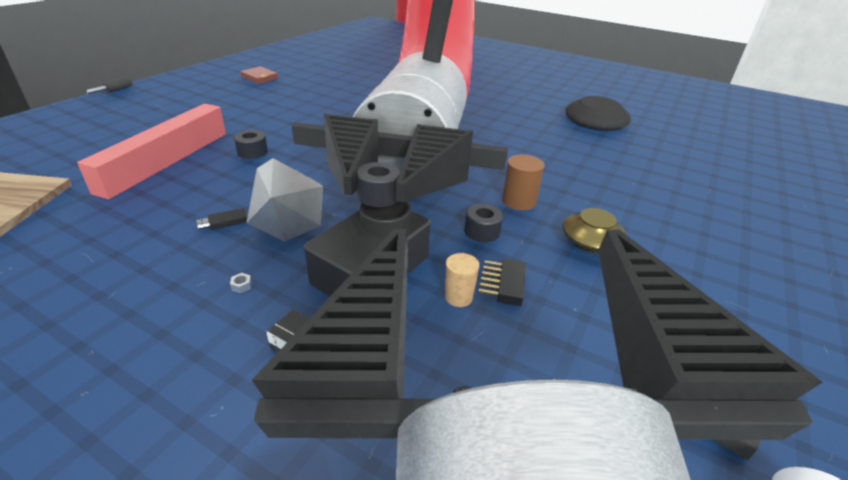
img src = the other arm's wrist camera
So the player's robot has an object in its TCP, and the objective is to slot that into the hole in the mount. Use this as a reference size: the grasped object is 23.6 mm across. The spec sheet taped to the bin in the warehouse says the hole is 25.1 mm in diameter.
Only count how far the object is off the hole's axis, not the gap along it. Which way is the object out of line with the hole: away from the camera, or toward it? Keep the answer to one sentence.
It is out of line toward the camera.
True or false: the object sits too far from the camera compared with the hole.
False
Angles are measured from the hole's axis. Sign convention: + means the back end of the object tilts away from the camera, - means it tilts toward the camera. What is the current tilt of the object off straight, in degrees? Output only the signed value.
+2.5
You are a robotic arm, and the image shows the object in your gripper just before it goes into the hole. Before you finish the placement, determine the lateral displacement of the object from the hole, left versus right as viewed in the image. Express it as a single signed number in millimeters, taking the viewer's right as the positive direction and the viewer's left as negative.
-3.5 mm
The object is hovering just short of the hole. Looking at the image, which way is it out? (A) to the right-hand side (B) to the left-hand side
B
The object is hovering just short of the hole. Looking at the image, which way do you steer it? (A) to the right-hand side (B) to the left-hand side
A
